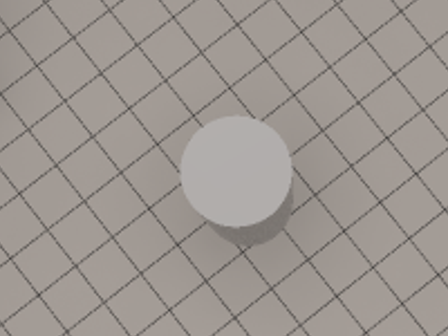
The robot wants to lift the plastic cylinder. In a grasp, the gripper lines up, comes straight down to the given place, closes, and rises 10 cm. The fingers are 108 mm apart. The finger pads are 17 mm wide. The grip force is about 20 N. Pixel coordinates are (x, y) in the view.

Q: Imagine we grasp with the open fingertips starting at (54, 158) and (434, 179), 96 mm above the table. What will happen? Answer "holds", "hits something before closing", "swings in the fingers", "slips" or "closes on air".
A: closes on air
